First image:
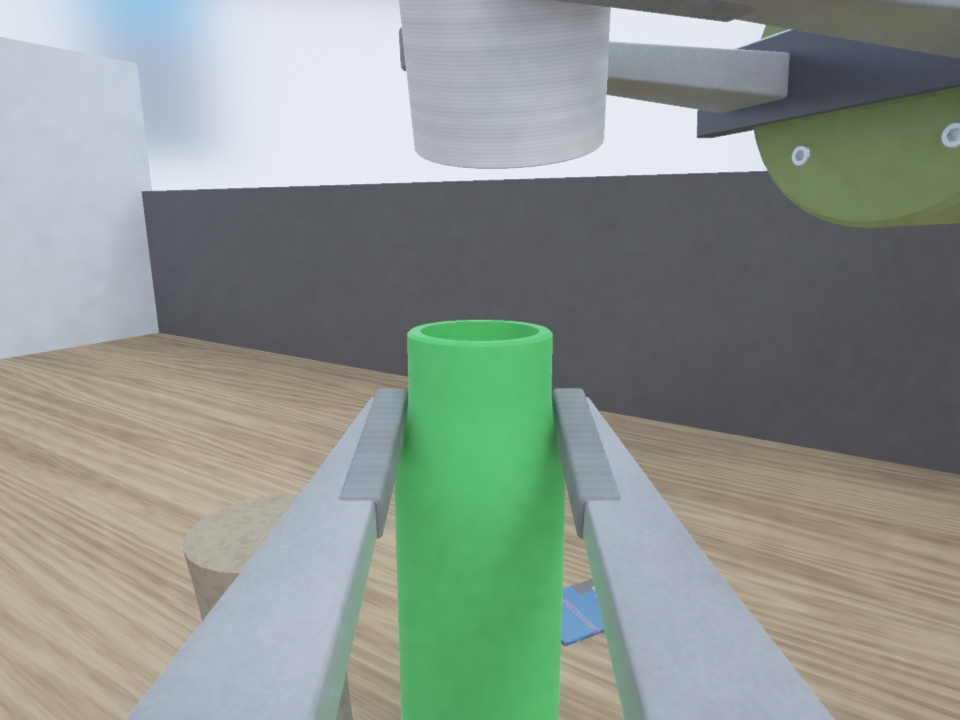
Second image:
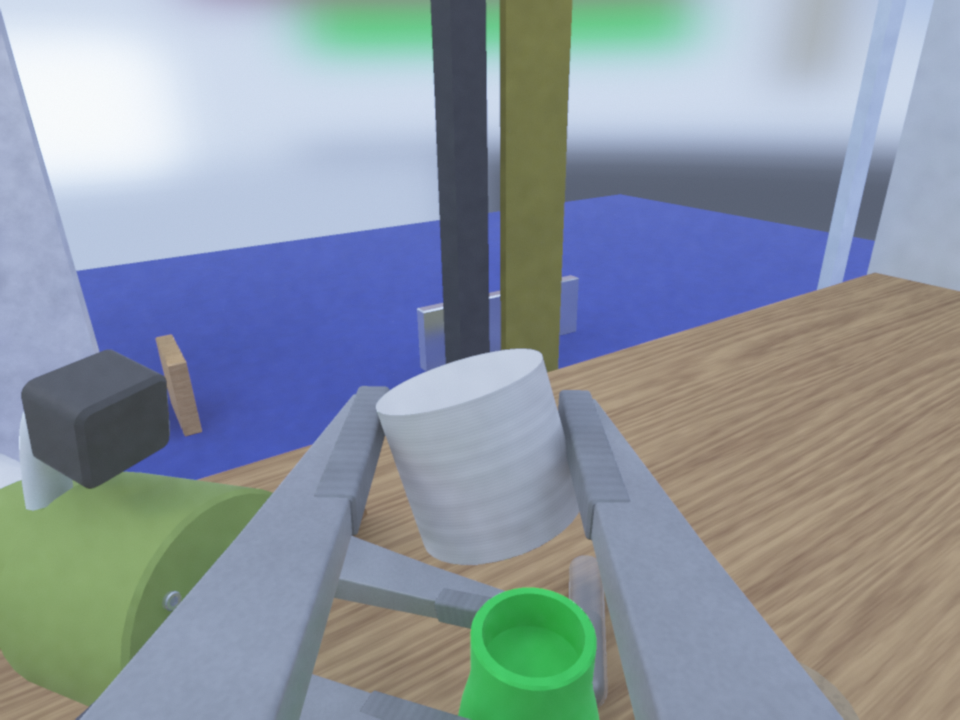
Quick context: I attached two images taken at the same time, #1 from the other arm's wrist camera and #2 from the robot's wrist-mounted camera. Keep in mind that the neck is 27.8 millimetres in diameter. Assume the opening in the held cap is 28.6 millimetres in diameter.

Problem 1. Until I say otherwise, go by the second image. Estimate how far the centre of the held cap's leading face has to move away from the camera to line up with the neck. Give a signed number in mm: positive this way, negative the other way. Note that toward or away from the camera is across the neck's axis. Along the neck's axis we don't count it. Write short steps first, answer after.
The second image: leading end at [502, 516], neck at [533, 632]
The first image: leading end at [508, 143], neck at [479, 330]
Let g be the gap along the axis, d the offset away from the second image's camera, and s the offset to the right in the second image
s ≈ -7.4 mm
In the second image it looks 20.2 mm out along the axis: 0.67 g + 0.74 d + 0.03 s = 20.2
In the first image it looks 32.0 mm out along the axis: 0.99 g - 0.06 d + 0.15 s = 32.0
Solving: g = 33.3 mm, d = -2.5 mm
Final answer: 2.5
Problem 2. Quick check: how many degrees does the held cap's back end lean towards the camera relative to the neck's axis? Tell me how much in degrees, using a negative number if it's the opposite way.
-10
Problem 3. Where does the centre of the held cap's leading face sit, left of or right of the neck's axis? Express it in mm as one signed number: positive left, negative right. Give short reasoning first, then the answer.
Leading end at [502, 516], neck at [533, 632]
Gap along the axis ≈ 33.4 mm
Pushed straight on, it lands at [499, 639]
Its miss has a component of 33.7 px left
Scale that way ≈ 4.56 px/mm
Offset = 33.7 / 4.56 = 7.4 mm
Final answer: 7.4
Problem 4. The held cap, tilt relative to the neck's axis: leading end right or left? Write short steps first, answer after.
Leading end at [502, 516]
20 mm back along its center line: [472, 423]
If it were straight, that would be at [504, 428]
The difference has a component of 32.9 px left
At about 5.37 px/mm, that's 32.9 / 5.37 = 6.1 mm
Its back end leans asin(6.1 / 20) = 18° that way, so its leading end points right
Final answer: Right
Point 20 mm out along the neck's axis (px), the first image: [479, 223]
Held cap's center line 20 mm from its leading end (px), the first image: [504, 9]
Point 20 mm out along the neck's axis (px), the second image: [537, 562]
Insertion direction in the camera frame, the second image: [0.00, 0.91, 0.42]
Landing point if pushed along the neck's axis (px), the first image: [506, 335]
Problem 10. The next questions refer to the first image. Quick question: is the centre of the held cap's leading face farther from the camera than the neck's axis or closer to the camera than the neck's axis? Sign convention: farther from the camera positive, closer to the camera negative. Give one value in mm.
-6.0
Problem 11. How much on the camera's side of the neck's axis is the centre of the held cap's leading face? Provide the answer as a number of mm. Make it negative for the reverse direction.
6.0
